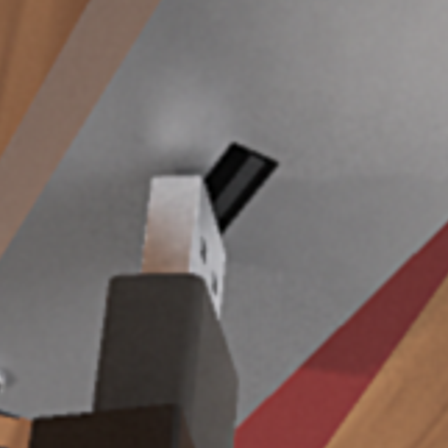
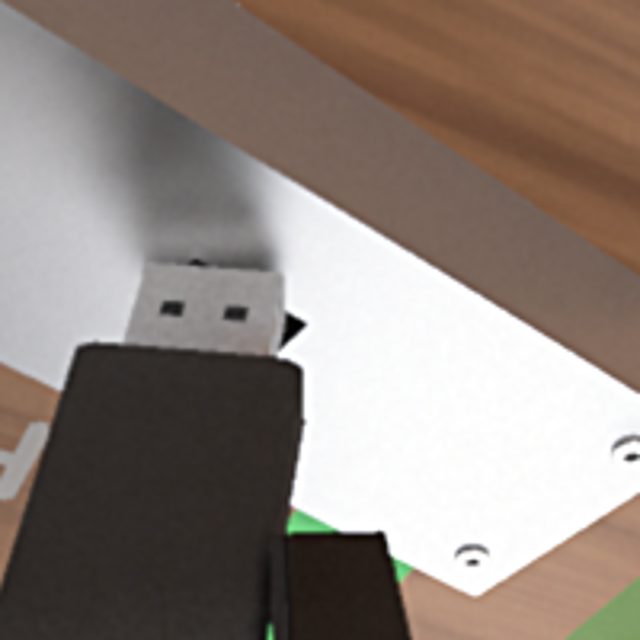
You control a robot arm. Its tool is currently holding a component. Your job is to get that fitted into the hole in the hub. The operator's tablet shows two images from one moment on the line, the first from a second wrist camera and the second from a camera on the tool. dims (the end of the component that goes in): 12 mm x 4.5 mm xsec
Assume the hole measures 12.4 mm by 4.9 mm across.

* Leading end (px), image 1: (190, 216)
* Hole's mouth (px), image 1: (223, 194)
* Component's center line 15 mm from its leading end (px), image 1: (175, 358)
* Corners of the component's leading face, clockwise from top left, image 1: (151, 175), (201, 173), (226, 254), (180, 255)
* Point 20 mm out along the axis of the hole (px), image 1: (215, 374)
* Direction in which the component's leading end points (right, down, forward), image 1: [0.05, -0.93, 0.37]
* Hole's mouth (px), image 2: (237, 307)
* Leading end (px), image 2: (216, 286)
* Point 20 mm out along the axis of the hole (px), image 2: (224, 487)
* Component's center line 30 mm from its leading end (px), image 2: (151, 554)
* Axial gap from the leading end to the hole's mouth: 1 mm
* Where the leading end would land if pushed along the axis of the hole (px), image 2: (217, 279)
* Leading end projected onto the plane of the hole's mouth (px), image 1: (190, 209)

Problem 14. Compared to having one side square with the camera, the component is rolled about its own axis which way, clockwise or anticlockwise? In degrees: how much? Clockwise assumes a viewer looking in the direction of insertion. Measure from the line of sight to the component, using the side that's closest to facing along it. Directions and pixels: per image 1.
Anticlockwise, 15.2 degrees

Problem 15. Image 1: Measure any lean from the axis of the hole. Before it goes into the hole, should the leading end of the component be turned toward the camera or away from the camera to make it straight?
away

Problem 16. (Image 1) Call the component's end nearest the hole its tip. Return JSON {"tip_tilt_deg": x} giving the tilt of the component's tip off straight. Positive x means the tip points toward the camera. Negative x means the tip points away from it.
{"tip_tilt_deg": 6.3}

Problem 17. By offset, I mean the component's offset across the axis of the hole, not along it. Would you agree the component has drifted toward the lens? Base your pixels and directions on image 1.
No

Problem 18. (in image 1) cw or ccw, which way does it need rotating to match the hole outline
cw

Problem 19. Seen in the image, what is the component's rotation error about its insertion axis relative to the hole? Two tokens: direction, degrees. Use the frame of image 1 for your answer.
anticlockwise 38.3

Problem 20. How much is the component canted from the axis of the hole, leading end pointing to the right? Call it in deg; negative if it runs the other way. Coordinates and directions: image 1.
2.6

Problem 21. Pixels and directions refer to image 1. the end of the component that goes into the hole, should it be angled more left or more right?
left

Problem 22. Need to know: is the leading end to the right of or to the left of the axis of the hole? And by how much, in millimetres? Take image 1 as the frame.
Left, 3 mm
